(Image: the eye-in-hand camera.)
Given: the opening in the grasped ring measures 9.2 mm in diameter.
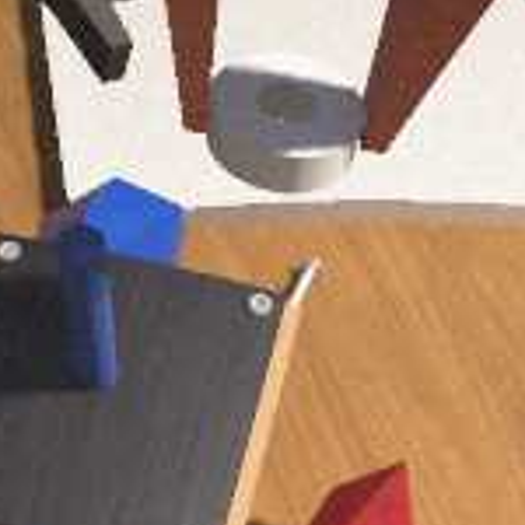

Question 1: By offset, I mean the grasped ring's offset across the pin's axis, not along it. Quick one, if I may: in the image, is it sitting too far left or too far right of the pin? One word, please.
right

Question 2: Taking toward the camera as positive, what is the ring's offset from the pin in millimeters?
-16 mm
